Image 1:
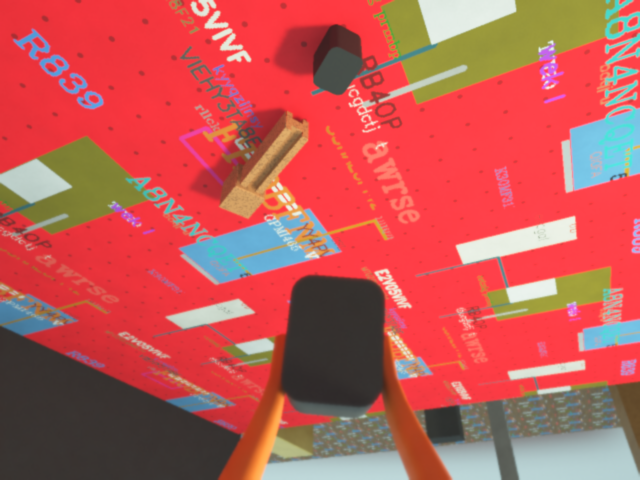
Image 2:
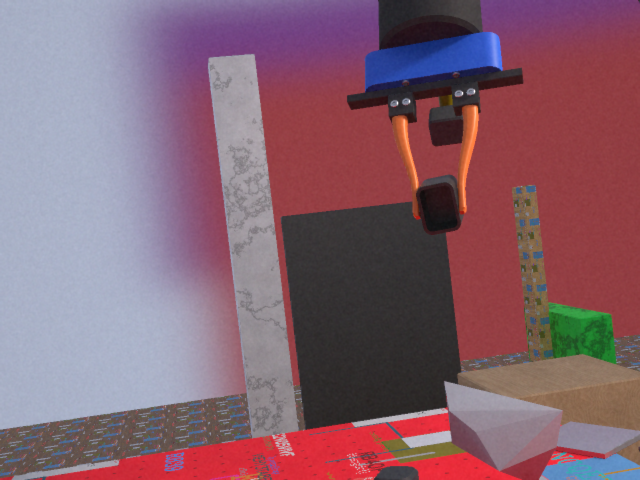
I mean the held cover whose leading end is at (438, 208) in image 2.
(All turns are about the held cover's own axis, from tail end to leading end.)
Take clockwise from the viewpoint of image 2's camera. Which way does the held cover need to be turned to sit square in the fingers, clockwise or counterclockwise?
Clockwise
